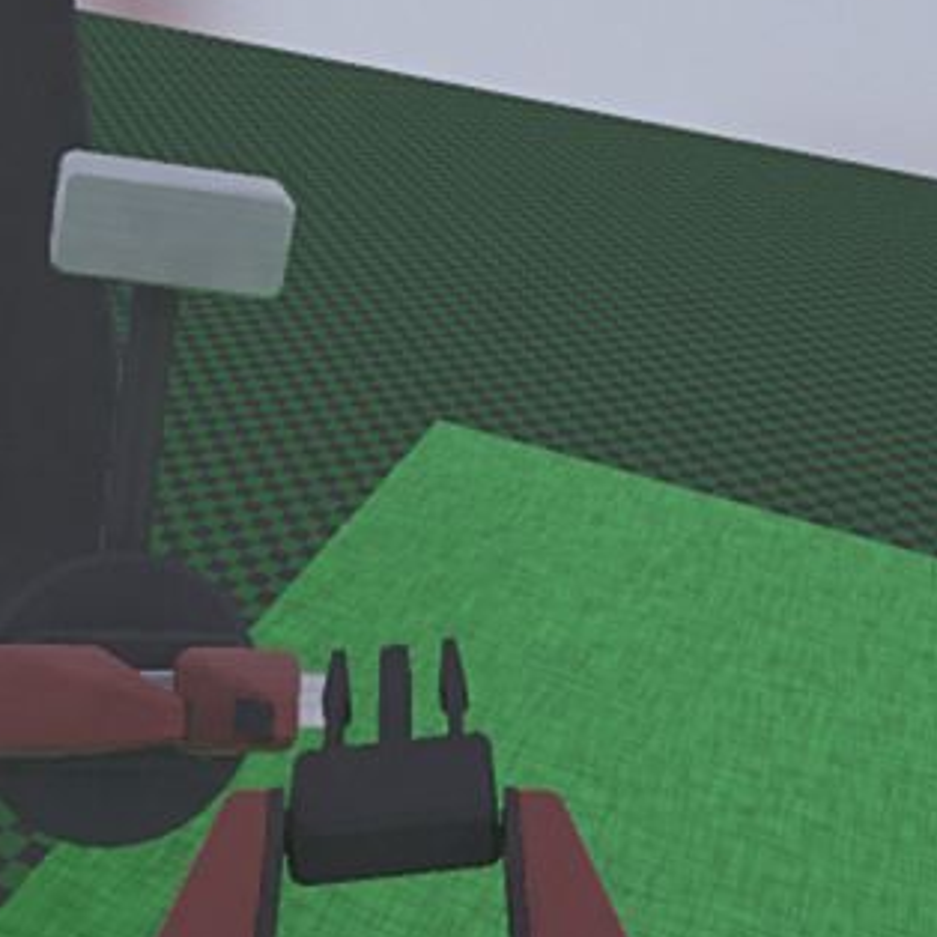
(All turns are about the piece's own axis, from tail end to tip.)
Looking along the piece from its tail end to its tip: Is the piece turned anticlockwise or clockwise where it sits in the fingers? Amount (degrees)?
6.9 degrees anticlockwise

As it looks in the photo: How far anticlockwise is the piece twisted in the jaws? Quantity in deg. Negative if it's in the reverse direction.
6.9

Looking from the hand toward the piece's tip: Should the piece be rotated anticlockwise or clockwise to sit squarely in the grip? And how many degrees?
6.9 degrees clockwise

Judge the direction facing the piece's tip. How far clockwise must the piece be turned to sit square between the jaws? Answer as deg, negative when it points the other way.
-6.9
